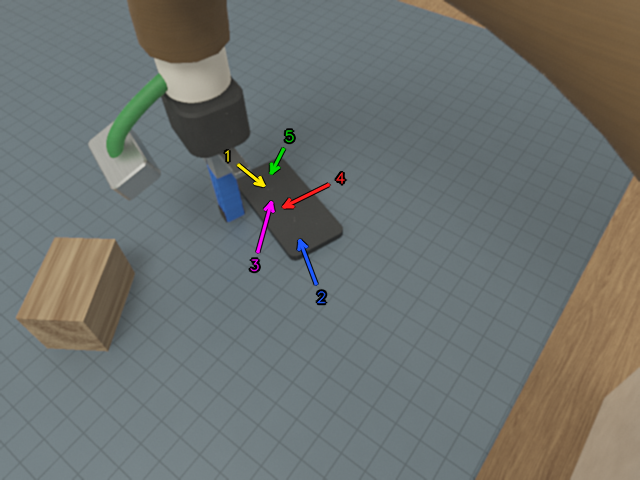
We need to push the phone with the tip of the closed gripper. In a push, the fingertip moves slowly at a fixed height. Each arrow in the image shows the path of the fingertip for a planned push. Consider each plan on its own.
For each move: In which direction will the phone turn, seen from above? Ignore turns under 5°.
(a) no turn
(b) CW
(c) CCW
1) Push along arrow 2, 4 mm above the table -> a
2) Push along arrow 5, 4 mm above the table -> c
